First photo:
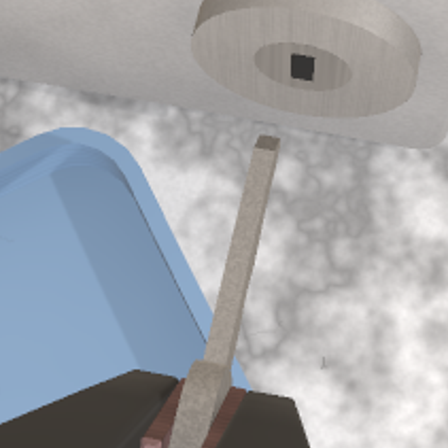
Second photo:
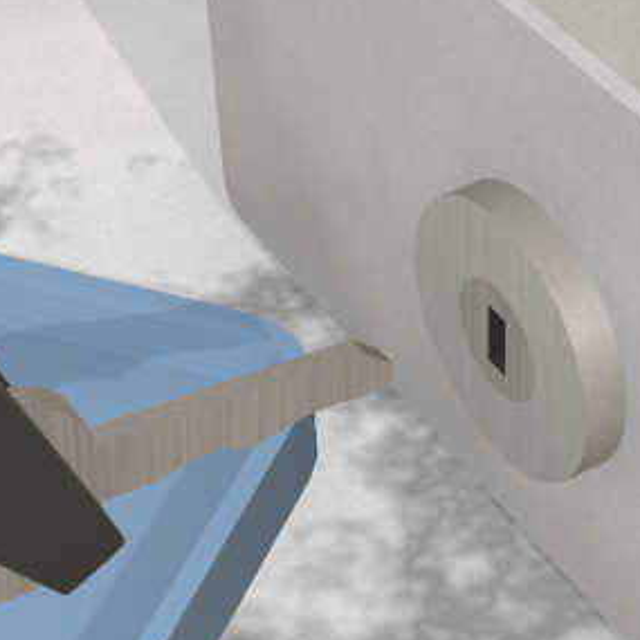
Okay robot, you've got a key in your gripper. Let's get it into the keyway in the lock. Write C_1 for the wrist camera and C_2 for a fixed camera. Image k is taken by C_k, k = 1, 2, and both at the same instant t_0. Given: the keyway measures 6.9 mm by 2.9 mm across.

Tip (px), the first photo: (270, 139)
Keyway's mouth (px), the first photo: (302, 67)
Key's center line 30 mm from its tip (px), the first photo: (214, 377)
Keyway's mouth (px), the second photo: (496, 340)
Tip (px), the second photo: (385, 364)
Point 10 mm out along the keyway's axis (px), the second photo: (404, 380)
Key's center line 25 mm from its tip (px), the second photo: (137, 450)
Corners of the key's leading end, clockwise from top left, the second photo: (379, 348), (393, 364), (392, 380), (378, 365)
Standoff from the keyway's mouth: 10.8 mm
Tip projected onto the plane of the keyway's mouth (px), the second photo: (485, 321)
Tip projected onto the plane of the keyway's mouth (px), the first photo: (287, 61)
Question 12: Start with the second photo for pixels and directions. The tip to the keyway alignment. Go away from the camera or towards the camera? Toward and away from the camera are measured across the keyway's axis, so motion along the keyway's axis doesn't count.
Towards
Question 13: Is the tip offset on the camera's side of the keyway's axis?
No
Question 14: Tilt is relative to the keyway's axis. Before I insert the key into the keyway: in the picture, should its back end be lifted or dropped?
Dropped
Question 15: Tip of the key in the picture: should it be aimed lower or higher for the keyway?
higher
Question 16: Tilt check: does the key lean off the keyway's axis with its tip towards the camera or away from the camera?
Away
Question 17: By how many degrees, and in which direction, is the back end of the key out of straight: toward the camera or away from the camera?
2.7°, toward the camera
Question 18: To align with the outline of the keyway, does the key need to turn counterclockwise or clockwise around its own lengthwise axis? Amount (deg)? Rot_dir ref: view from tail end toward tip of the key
Clockwise, 1.2°
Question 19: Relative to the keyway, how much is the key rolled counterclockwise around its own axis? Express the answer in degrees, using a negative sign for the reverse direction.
1.2
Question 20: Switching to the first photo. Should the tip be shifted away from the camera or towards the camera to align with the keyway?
Away
